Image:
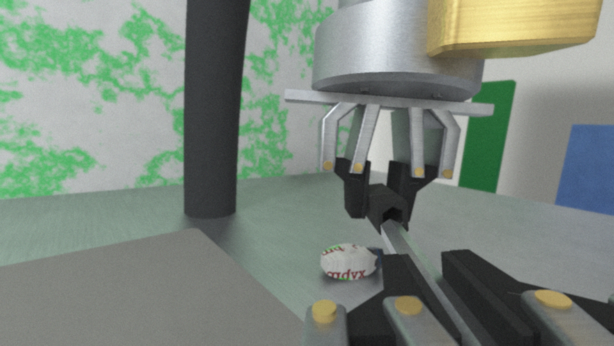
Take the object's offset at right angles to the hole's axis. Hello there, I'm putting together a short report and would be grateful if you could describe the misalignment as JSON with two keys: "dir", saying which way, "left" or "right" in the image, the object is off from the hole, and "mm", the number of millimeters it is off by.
{"dir": "left", "mm": 2.4}

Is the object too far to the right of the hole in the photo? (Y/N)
N

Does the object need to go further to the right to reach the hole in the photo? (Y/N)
Y

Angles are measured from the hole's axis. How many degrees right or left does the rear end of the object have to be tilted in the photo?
7.8° right.

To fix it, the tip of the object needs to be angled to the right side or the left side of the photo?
It needs to be angled to the left side.

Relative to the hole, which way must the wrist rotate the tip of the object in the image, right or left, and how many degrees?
Left, 7.8 degrees

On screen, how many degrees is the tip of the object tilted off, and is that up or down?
3.9°, down

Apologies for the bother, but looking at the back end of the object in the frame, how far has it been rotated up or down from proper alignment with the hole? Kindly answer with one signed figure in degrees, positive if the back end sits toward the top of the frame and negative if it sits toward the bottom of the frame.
+3.9°

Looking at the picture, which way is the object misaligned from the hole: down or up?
Down

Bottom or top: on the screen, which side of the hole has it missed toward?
bottom
